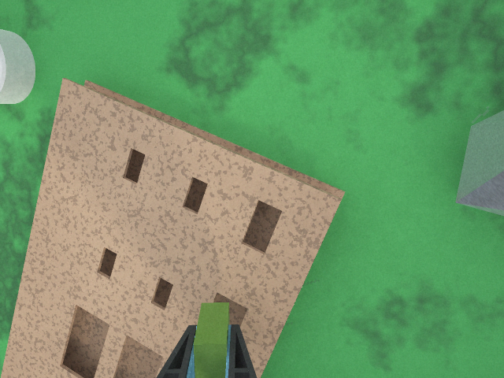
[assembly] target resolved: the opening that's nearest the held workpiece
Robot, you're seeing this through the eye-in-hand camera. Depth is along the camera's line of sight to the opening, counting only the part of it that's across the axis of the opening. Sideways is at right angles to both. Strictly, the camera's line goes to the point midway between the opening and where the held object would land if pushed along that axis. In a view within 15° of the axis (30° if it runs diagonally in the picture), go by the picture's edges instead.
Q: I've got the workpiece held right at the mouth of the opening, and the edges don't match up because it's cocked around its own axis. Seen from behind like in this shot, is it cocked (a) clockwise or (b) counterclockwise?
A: b

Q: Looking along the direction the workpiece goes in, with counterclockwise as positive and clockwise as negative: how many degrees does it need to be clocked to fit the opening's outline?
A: -21°

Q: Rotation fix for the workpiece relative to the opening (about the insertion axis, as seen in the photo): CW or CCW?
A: CW

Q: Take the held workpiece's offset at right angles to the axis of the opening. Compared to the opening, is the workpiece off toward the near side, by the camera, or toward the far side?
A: Toward the near side, 3.6 mm.

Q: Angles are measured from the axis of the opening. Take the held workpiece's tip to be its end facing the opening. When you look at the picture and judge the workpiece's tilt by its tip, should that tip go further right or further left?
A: The tip should go further right.
